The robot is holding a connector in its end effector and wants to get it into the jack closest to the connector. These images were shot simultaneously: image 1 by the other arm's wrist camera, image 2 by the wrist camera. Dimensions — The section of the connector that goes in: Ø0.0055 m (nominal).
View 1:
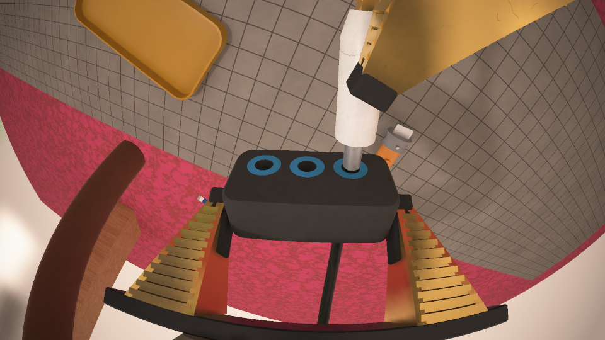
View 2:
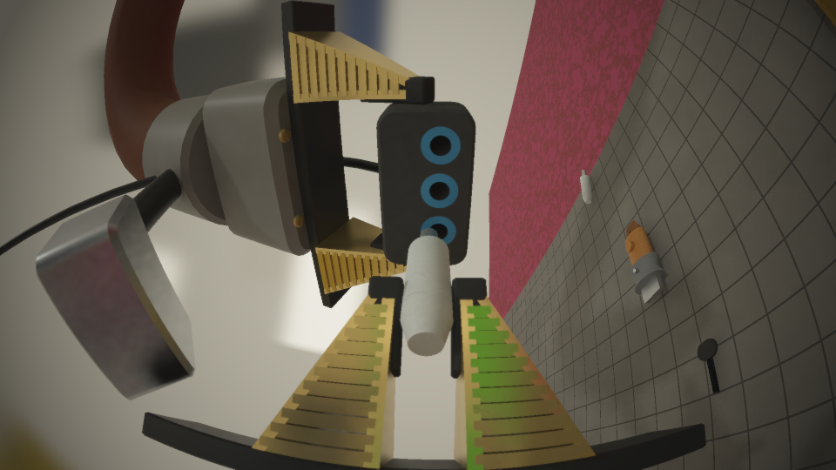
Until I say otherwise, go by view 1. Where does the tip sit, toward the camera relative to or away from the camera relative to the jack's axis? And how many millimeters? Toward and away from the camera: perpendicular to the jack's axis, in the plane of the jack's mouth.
3.0 mm toward

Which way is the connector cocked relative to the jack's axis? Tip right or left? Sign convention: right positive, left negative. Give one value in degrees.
1
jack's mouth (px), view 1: (350, 167)
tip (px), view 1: (351, 167)
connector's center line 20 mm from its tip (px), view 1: (358, 107)
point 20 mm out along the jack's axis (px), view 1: (358, 111)
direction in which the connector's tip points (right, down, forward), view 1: [0.01, 0.79, 0.61]
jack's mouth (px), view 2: (438, 231)
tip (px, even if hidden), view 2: (429, 234)
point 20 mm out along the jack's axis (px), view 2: (439, 268)
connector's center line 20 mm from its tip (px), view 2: (428, 271)
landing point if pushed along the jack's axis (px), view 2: (429, 230)
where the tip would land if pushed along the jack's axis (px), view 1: (350, 173)

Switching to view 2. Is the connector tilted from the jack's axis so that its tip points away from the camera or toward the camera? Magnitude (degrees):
1 deg away
